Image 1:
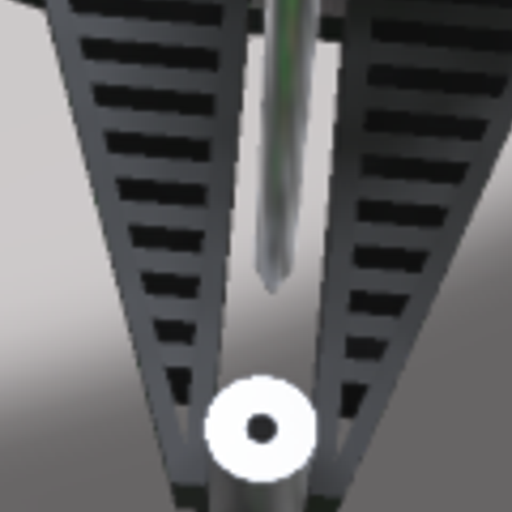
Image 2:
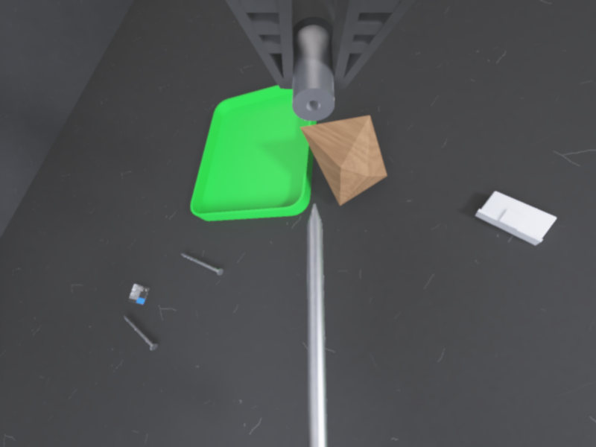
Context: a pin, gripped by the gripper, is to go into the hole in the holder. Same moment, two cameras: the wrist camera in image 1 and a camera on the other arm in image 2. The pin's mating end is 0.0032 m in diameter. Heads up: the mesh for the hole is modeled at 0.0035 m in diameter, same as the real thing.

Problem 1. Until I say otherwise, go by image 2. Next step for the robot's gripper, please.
It's lined up and straight, so guide it straight in.
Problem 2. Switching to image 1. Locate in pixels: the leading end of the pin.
(271, 291)
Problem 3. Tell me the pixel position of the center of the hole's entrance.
(261, 428)
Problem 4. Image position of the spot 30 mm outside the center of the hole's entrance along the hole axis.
(272, 279)
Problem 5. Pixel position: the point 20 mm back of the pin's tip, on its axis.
(282, 150)
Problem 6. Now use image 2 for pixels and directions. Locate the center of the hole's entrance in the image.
(313, 105)
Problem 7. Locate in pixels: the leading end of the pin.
(314, 204)
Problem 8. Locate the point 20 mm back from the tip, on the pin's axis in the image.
(315, 298)
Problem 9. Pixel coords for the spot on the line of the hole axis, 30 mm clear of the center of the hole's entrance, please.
(314, 212)
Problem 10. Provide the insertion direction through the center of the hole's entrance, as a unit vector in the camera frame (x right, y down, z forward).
[0.01, -0.93, 0.36]
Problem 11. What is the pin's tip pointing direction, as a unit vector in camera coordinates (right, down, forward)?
[0.01, -0.93, 0.36]
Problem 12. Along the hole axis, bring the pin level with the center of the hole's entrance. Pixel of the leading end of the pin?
(313, 105)
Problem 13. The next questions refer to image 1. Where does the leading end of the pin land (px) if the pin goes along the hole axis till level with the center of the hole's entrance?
(261, 428)
